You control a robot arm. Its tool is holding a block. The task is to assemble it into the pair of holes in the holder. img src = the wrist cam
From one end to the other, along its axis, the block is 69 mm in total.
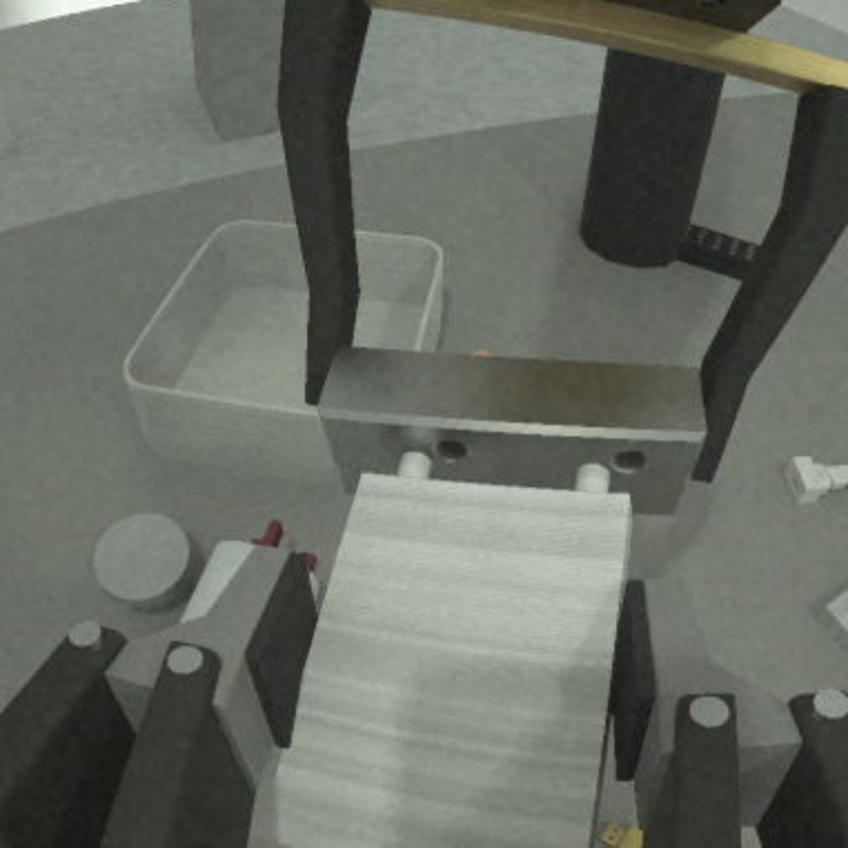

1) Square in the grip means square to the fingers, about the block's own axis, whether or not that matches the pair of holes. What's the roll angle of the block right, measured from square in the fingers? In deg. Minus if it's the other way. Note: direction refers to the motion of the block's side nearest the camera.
-9.6
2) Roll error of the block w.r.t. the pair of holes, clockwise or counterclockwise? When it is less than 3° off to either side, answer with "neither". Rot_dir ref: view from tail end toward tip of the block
Counterclockwise
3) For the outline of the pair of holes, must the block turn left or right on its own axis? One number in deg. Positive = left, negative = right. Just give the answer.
-9.3
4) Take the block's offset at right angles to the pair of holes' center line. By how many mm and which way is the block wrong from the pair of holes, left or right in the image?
6.3 mm left
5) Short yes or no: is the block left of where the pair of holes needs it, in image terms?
Yes
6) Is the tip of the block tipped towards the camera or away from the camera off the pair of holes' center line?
Towards
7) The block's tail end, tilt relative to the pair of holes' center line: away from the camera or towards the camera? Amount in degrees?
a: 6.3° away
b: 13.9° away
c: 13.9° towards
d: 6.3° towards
a
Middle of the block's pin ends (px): (503, 464)
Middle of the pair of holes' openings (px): (540, 458)
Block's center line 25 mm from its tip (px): (475, 602)
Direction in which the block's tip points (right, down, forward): [0.14, -0.74, 0.66]
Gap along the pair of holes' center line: 2.2 mm
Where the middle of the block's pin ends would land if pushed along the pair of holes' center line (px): (504, 453)
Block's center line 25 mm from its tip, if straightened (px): (490, 597)
